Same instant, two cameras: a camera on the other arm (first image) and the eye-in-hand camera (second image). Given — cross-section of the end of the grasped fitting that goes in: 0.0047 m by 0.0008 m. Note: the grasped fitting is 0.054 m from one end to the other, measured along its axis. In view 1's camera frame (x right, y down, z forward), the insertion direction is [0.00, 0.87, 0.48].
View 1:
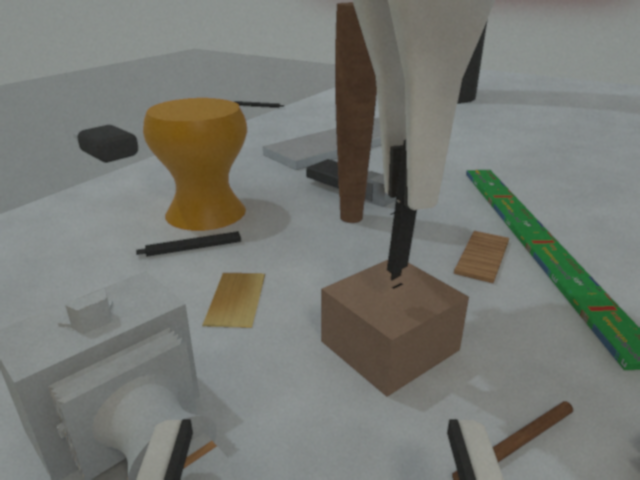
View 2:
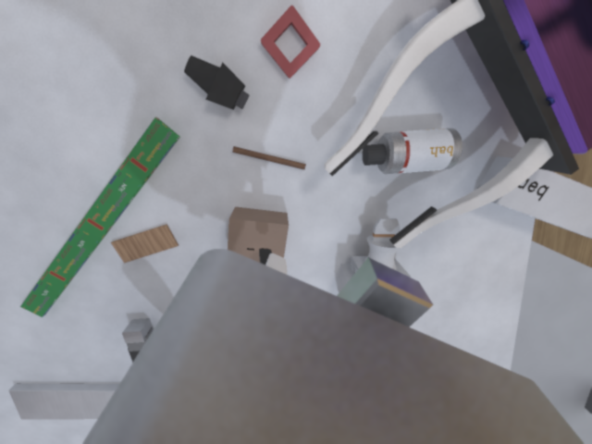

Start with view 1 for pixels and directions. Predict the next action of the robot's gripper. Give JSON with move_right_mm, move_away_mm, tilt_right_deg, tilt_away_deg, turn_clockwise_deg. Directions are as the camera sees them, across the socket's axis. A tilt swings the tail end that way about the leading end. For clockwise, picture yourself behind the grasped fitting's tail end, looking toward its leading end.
{"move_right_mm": 0.9, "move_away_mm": 12.1, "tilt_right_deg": -3, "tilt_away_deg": 9, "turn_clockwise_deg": 0}

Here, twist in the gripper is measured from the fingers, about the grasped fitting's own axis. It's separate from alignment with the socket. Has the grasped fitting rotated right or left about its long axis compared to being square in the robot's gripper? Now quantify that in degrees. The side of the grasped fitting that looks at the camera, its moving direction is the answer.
Hard to tell from this view: somewhere between 5° left and 30° right. A closer look or another angle would help.

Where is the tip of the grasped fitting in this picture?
[395, 277]

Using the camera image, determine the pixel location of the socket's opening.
[397, 285]

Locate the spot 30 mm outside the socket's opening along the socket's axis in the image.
[403, 215]

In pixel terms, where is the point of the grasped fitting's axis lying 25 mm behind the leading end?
[404, 220]

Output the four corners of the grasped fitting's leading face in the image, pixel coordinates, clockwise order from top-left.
[390, 280], [399, 274], [401, 275], [391, 281]

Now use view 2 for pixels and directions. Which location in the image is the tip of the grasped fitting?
[264, 248]

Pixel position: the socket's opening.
[250, 249]

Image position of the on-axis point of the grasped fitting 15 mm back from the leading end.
[266, 257]

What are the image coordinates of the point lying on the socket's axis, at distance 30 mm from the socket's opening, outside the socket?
[245, 272]

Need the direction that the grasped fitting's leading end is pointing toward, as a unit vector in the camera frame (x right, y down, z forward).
[-0.18, -0.24, 0.95]

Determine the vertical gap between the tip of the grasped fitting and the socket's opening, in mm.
11.3 mm

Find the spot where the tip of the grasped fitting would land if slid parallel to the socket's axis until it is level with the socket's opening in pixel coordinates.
[265, 241]

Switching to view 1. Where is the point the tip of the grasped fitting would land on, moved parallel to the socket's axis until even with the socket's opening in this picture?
[393, 304]

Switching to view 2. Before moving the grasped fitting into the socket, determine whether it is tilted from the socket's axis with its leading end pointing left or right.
left

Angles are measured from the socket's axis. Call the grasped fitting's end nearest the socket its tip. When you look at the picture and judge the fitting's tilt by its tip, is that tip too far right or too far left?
The tip is too far left.
